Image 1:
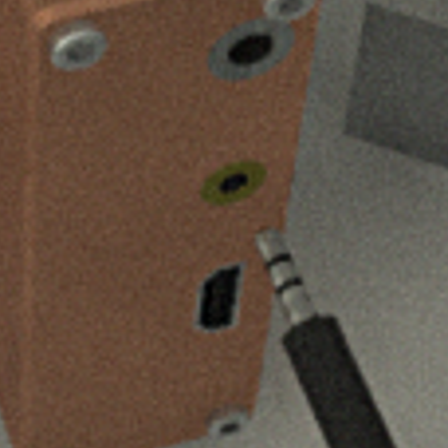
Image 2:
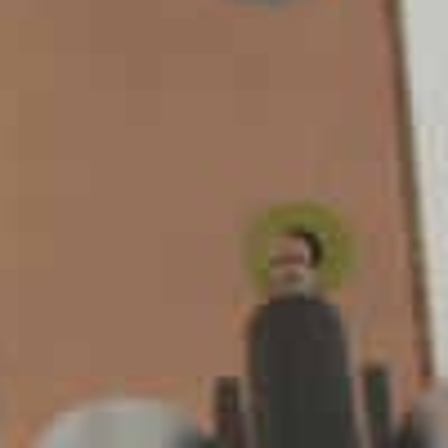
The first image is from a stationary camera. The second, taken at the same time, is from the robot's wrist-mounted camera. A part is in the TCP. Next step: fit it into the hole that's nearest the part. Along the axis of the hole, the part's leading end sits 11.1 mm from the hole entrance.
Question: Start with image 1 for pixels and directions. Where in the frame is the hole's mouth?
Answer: (233, 183)
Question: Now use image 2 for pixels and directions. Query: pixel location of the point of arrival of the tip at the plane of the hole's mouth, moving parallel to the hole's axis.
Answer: (288, 202)
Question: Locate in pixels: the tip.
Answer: (287, 251)
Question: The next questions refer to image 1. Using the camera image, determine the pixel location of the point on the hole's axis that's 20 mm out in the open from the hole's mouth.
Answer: (289, 311)
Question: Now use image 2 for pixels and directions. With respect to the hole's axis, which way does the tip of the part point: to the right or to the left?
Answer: left
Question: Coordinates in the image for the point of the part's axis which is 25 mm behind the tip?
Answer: (303, 414)
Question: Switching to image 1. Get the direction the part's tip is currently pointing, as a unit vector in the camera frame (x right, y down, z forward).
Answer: [-0.34, -0.74, 0.59]
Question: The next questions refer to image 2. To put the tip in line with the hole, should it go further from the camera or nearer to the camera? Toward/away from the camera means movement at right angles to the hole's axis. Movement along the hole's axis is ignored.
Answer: further
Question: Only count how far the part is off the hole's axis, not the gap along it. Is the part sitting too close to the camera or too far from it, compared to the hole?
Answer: Too close
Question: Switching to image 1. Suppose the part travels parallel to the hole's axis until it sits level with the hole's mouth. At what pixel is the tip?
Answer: (233, 162)
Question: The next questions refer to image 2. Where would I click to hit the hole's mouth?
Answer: (297, 252)
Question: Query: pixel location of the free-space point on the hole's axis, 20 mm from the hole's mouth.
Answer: (297, 350)
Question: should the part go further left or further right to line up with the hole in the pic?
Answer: further right
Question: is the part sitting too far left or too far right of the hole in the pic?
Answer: too far left
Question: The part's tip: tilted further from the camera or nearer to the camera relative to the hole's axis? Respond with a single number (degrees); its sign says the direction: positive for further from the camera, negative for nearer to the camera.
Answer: -5
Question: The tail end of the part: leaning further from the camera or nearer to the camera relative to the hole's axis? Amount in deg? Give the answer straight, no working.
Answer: further, 5 deg
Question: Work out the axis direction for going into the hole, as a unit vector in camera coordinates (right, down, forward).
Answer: [-0.05, -0.38, 0.92]
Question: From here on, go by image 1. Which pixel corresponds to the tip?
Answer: (264, 233)
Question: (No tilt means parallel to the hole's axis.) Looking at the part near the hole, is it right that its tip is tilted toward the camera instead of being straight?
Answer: Yes
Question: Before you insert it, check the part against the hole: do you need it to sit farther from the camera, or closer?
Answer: Farther
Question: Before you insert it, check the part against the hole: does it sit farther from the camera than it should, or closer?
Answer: Closer
